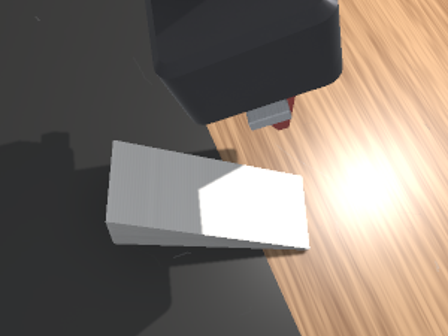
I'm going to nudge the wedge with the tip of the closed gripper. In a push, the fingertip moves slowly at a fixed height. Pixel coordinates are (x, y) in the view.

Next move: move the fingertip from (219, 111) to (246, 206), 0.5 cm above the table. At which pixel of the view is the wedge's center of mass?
(184, 200)

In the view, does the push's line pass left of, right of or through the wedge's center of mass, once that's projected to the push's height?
Right of it

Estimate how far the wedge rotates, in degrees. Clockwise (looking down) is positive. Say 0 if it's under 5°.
33
